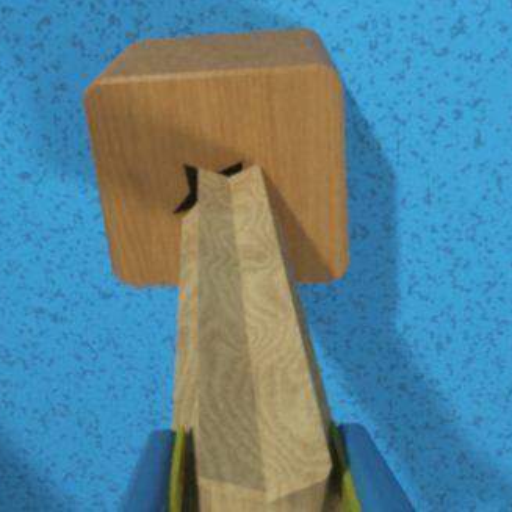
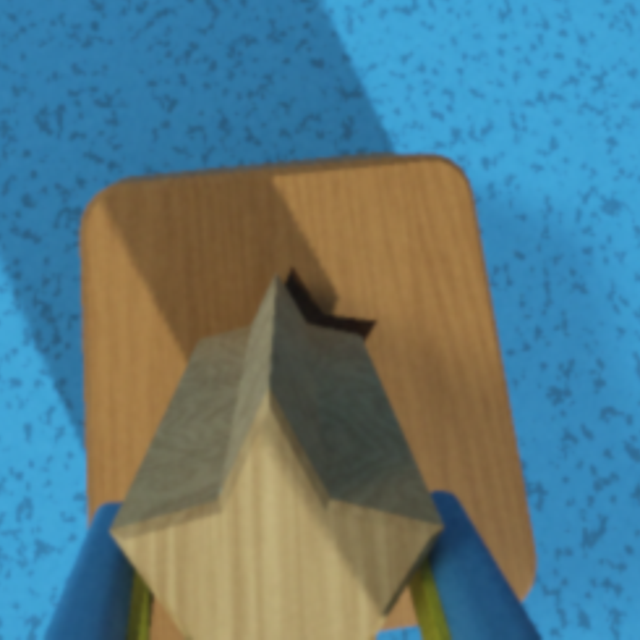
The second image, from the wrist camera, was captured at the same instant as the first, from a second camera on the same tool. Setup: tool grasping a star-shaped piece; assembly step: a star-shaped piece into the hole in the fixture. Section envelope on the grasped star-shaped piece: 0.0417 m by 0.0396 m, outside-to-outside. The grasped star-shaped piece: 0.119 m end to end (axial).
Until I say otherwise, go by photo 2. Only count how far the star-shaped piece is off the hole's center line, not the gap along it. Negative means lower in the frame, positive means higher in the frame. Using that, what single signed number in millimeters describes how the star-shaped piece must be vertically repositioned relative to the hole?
+0.9 mm
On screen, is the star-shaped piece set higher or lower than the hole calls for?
lower
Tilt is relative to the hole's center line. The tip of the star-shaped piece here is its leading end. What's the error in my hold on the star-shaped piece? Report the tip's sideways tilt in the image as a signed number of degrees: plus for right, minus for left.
7.5°
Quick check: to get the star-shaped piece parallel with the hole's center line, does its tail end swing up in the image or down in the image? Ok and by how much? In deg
down, 0.6°
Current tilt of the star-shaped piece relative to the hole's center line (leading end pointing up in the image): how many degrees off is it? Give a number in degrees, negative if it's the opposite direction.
-0.6
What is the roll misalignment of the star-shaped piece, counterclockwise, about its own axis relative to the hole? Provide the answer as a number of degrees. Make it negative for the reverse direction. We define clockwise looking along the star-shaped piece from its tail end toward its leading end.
-3.2
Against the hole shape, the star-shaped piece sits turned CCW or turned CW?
CW
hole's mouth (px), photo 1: [216, 198]
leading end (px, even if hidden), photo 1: [229, 200]
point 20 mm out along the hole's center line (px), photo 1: [212, 226]
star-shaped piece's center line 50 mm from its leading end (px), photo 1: [239, 286]
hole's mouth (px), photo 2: [301, 360]
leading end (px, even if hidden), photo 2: [281, 367]
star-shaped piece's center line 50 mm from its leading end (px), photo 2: [280, 427]
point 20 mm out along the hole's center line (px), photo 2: [314, 380]
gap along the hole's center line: 2.7 mm
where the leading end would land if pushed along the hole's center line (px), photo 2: [279, 364]
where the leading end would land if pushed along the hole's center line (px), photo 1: [230, 197]
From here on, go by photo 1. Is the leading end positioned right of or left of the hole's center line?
right
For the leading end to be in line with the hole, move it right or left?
left
